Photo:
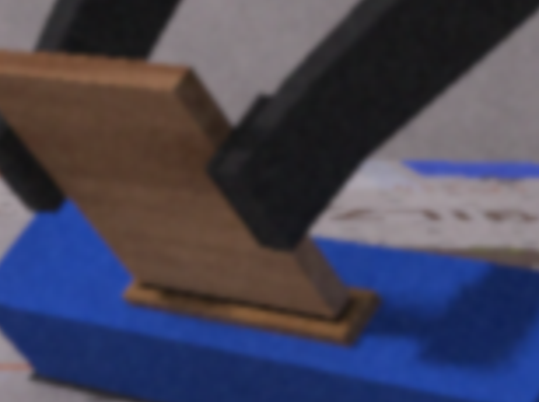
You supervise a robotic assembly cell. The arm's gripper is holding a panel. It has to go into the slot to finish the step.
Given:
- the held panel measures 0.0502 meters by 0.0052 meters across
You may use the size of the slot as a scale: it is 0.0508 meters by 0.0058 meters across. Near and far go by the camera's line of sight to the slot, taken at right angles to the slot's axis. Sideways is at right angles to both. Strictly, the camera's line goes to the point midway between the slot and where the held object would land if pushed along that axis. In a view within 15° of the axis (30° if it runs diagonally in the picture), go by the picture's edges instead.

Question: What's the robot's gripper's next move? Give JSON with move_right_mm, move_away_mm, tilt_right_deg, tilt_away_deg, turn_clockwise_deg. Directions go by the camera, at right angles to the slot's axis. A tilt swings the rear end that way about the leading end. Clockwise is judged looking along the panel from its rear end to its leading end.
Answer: {"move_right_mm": 0.0, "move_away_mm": 0.2, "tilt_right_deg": 0, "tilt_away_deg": 0, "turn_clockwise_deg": 0}
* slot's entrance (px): (242, 292)
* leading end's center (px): (239, 287)
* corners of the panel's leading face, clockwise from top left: (151, 260), (352, 294), (336, 317), (135, 281)
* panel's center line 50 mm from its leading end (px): (84, 82)
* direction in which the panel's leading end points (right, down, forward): [0.41, 0.60, 0.68]
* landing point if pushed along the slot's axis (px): (243, 292)
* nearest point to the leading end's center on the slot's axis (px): (239, 287)
